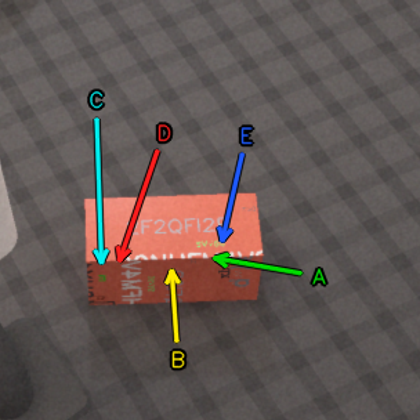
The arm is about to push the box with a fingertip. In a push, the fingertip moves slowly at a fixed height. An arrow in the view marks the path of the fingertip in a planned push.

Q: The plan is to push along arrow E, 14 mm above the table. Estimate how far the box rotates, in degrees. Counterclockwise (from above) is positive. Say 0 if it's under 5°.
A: -27
